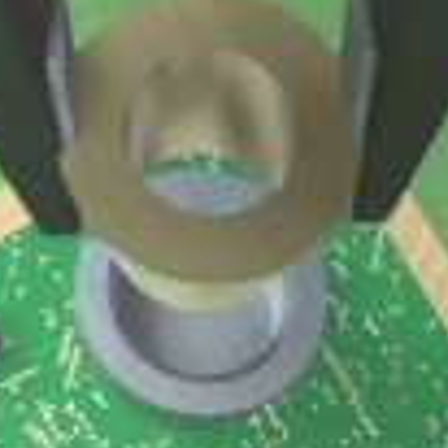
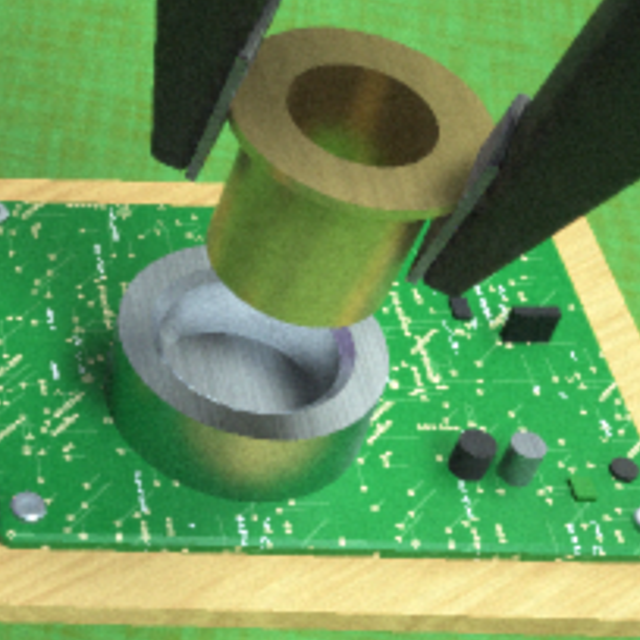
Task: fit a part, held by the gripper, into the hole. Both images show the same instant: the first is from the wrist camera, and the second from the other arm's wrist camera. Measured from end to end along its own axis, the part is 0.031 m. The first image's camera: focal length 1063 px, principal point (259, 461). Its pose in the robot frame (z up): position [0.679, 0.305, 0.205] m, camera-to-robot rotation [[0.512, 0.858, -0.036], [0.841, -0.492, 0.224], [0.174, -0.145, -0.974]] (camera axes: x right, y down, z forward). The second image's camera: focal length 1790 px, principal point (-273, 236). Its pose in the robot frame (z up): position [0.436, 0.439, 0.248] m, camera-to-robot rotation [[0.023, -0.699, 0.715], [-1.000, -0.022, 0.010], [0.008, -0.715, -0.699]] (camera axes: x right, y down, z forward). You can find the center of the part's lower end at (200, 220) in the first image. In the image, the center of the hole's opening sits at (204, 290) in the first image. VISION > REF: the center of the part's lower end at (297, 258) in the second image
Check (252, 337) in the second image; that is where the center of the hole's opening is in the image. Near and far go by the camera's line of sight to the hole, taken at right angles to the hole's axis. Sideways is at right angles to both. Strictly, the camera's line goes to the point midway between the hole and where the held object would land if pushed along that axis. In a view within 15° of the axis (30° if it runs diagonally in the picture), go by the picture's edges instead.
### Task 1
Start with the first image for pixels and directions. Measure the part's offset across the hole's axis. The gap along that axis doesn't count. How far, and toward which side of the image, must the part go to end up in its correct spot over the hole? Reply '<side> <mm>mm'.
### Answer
right 4.4mm
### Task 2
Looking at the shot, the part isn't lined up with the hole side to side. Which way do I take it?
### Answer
Right
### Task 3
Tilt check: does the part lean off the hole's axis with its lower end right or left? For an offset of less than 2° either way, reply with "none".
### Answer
Right
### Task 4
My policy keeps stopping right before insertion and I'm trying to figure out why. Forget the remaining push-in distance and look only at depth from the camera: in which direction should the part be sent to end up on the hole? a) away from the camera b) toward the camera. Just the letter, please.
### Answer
b
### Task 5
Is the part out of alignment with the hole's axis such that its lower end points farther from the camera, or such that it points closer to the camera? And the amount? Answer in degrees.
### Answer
Farther, 2°
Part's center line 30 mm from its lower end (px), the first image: (211, 134)
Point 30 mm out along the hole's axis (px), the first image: (229, 229)
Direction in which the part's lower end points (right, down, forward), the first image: [-0.10, 0.14, 0.98]
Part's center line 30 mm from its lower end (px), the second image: (360, 118)
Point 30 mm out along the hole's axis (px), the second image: (293, 207)
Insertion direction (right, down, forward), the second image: [-0.01, 0.71, 0.70]
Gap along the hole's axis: 23.6 mm
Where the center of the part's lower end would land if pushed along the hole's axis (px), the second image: (264, 358)
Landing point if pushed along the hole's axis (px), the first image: (184, 269)
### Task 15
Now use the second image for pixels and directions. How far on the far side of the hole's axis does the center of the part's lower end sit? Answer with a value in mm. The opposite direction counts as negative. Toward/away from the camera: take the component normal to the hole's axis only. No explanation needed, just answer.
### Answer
-4.0
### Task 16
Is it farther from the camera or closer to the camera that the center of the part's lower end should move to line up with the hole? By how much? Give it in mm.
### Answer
Farther, 4.0 mm
